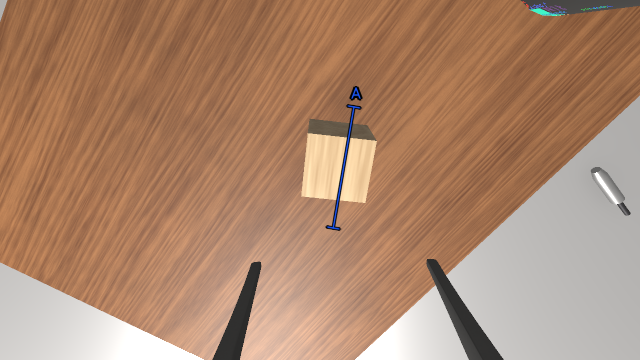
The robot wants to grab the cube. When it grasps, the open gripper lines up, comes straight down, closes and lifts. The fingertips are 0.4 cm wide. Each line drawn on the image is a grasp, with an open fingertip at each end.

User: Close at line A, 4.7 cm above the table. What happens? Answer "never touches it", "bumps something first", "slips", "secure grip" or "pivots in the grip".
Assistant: never touches it
